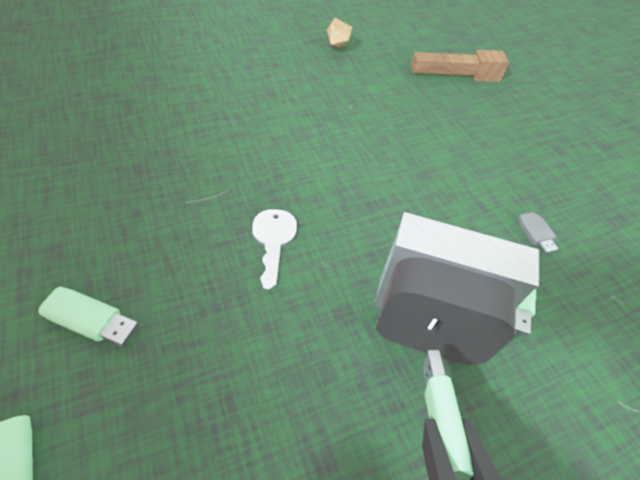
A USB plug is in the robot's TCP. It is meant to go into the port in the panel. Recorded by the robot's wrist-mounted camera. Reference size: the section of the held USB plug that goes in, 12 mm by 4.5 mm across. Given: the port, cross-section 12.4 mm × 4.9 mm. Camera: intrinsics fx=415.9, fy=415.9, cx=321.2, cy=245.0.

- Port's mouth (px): (434, 326)
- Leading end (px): (431, 358)
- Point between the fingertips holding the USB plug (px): (443, 429)
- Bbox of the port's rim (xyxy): [424, 318, 444, 334]
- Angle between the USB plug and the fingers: 21°
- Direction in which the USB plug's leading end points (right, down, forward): [0.00, -0.67, 0.74]
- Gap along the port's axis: 16.3 mm
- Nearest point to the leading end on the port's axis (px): (428, 361)
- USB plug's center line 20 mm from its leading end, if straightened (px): (423, 407)
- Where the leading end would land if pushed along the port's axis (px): (436, 323)
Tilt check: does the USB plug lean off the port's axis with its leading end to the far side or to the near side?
Far side
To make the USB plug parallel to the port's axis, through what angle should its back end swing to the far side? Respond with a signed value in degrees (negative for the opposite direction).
9
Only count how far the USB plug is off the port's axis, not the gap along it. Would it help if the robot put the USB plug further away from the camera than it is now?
Yes
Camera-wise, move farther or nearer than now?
Farther
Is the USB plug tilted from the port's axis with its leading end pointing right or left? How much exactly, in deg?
18° left
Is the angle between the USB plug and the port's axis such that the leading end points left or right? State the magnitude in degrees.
18° left
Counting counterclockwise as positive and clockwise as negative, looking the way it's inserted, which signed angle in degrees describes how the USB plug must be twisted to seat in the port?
-6°
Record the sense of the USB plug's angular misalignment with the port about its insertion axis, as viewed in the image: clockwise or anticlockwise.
anticlockwise
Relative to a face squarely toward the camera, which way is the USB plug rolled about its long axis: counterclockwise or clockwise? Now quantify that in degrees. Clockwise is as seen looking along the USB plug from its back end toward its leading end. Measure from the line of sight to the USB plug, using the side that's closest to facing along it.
17° clockwise
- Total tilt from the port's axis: 21°
